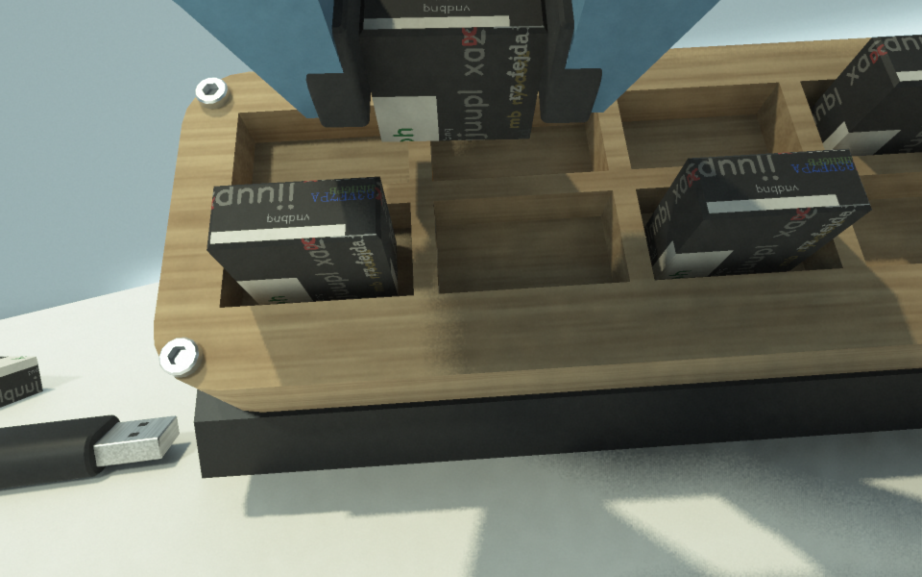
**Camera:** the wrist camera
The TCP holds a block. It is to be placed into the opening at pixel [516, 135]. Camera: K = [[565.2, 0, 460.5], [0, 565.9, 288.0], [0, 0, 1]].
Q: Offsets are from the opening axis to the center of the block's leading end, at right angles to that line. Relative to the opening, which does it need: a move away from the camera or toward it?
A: away
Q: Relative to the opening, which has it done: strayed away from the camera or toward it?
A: toward
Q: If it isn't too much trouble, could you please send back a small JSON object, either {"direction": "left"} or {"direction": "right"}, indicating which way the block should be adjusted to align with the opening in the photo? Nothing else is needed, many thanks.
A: {"direction": "right"}
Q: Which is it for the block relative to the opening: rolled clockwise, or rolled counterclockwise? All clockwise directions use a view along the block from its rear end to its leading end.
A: clockwise
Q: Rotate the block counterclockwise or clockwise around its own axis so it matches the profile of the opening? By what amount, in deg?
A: 3 degrees counterclockwise
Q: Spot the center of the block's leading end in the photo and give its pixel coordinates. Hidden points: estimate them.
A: x=455, y=117
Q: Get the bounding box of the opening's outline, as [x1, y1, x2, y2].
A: [428, 92, 609, 181]
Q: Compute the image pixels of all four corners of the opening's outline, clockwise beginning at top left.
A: x=428, y=102, x=594, y=92, x=609, y=170, x=432, y=181
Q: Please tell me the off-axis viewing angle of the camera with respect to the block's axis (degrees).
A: 38
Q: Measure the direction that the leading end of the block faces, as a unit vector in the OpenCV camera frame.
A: [0.01, 0.37, 0.93]
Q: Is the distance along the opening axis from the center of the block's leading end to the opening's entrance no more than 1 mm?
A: no
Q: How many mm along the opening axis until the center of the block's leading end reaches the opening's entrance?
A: 6.8 mm
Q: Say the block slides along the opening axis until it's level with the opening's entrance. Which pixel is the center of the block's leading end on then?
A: x=455, y=141
